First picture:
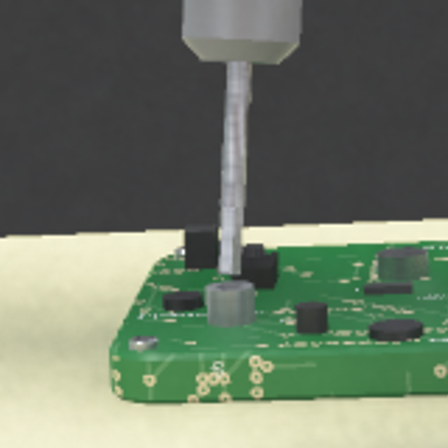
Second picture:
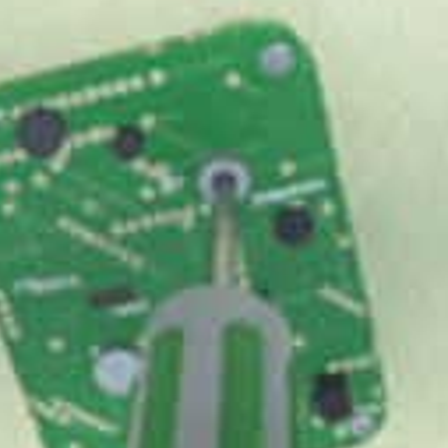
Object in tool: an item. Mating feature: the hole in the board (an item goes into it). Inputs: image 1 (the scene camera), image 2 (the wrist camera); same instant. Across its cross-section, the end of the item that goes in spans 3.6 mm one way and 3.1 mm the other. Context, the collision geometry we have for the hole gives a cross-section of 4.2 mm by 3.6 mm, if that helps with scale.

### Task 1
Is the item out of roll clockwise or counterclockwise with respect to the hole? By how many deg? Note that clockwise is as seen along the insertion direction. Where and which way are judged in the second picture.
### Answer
Can't tell exactly from this view: somewhere between 20 degrees clockwise and 16 degrees counterclockwise. A closer look or another angle would help.
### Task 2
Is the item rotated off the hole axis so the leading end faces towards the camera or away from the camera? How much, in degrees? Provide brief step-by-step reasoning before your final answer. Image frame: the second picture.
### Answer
If it were straight, the item would be seen about 20° from end-on
It's seen about 32° from end-on
Its back end leans 32 - 20 = 12° away from the camera, so its leading end points towards the camera
Final answer: Towards, 12 degrees
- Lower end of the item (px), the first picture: [228, 274]
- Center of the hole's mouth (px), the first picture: [229, 286]
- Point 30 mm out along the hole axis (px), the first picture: [216, 84]
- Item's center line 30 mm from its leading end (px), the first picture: [239, 71]
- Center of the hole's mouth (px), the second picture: [224, 183]
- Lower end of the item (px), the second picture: [225, 190]
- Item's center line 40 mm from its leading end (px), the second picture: [215, 375]
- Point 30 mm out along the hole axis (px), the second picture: [228, 265]
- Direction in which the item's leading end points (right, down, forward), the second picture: [0.06, -0.58, 0.81]
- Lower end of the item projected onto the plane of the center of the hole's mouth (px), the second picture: [225, 187]
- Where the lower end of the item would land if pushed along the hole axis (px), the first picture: [229, 285]
